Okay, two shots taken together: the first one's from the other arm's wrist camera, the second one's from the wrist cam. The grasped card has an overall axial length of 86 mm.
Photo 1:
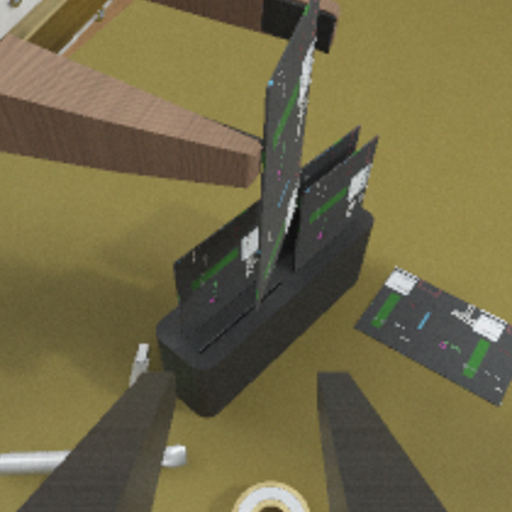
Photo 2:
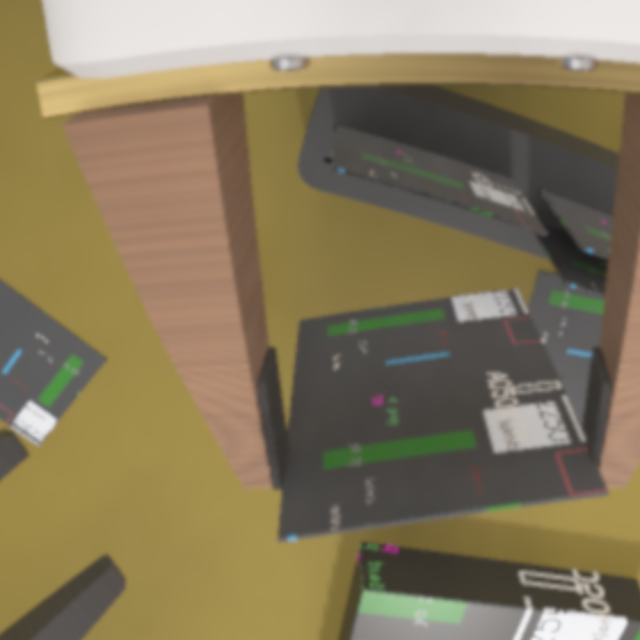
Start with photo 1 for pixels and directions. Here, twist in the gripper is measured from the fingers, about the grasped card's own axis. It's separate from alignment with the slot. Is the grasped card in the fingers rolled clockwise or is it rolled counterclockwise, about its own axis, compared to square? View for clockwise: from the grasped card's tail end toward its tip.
counterclockwise
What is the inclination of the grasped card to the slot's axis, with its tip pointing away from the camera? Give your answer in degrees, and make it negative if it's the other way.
0
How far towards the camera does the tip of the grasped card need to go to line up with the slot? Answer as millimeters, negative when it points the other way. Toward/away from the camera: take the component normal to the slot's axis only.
-10.2
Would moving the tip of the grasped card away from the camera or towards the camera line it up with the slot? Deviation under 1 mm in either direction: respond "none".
away
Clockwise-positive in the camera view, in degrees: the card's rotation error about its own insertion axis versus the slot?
-26°
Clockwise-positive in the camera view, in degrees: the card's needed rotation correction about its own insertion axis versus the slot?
26°
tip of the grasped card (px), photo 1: [276, 255]
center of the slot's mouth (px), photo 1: [242, 316]
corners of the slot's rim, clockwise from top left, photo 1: [200, 350], [278, 283], [280, 284], [202, 352]
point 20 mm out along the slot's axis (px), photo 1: [242, 289]
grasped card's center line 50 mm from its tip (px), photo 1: [286, 145]
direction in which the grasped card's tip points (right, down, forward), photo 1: [-0.05, 0.58, 0.82]
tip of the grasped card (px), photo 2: [408, 304]
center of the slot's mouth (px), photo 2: [413, 184]
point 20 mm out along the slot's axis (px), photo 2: [418, 203]
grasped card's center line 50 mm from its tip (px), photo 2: [425, 404]
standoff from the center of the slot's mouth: 55.1 mm
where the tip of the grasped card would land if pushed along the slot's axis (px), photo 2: [397, 234]
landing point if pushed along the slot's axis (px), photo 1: [269, 336]
